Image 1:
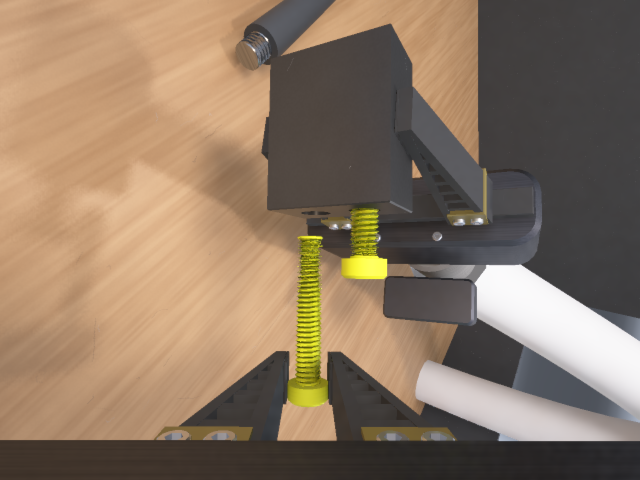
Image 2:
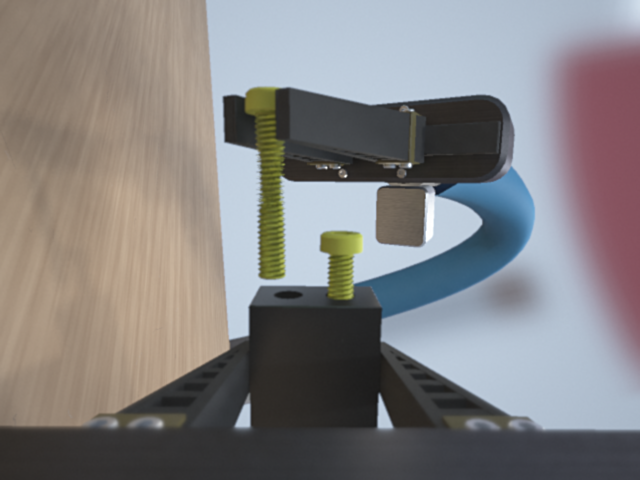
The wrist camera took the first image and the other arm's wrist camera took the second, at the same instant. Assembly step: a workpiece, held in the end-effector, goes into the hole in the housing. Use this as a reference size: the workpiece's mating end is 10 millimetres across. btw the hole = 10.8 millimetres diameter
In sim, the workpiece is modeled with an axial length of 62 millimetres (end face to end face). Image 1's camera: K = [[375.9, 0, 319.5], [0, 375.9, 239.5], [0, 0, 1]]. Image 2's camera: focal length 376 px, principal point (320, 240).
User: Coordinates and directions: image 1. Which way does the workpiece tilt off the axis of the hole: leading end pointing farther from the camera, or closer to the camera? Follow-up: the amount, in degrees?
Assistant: 0.8 deg closer

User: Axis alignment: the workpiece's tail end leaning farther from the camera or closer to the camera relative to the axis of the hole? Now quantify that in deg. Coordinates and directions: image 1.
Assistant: 0.8 deg farther

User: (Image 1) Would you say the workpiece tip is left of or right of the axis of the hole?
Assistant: Left

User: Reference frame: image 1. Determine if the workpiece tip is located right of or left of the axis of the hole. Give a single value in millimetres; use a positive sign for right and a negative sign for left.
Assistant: -2

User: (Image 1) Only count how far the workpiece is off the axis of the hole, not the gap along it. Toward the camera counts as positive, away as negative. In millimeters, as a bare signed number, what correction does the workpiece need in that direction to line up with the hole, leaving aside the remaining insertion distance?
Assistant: 7
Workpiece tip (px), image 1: (310, 236)
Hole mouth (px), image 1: (315, 213)
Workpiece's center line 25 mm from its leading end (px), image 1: (309, 302)
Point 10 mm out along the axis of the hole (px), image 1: (315, 240)
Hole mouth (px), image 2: (288, 294)
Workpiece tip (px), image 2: (272, 276)
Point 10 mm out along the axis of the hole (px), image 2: (288, 268)
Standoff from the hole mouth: 8 mm
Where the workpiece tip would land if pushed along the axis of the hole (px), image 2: (272, 299)
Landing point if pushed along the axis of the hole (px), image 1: (310, 215)

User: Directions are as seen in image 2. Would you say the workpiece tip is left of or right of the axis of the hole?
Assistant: Left

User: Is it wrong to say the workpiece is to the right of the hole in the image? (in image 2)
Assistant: Yes
